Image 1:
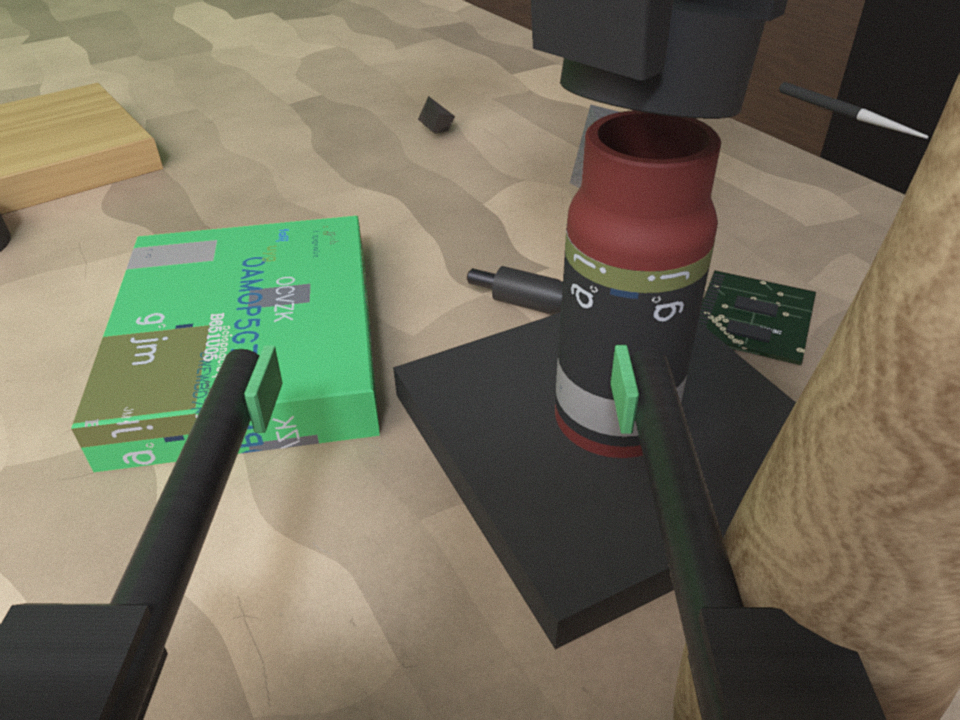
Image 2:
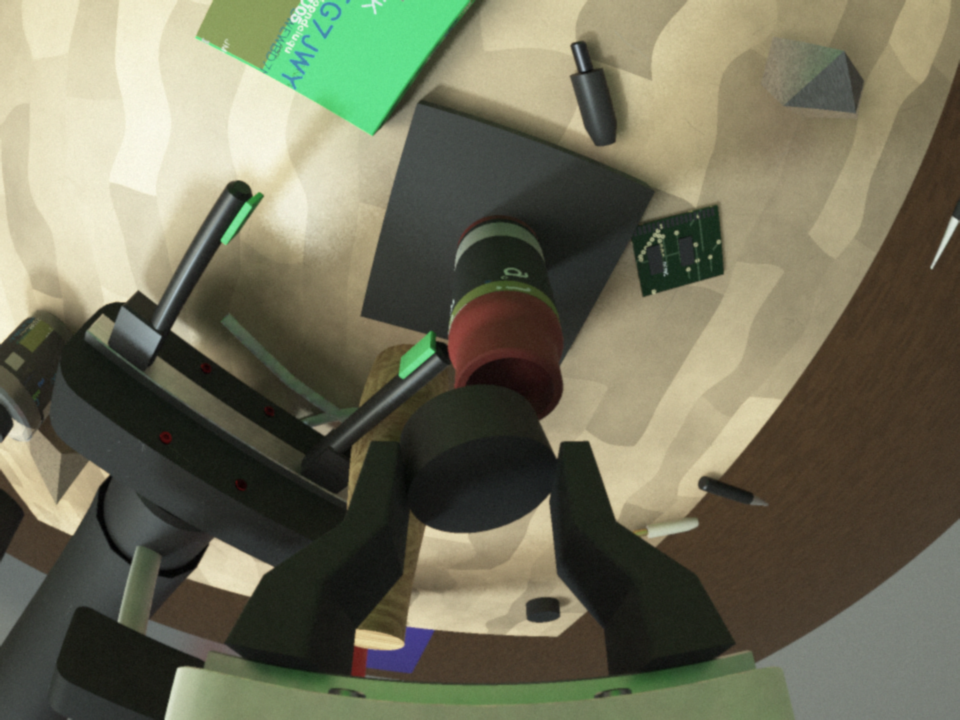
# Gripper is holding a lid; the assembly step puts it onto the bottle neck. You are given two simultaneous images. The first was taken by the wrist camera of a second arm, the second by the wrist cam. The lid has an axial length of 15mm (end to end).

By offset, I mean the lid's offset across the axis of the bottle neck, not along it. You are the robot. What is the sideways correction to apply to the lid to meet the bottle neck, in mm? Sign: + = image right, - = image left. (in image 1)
+1.7 mm
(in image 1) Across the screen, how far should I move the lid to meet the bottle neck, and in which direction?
1.7 mm to the right
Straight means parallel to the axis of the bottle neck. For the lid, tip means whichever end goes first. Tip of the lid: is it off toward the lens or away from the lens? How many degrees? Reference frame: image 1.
Toward the lens, 12°
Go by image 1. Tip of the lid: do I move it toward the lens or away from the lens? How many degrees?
Away from the lens, 12°
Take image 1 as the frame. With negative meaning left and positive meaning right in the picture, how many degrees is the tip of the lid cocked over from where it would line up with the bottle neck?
-5°
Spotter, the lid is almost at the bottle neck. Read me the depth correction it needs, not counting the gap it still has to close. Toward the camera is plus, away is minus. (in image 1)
-9.9 mm
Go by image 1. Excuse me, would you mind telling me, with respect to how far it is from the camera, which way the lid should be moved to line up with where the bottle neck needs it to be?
Farther from the camera
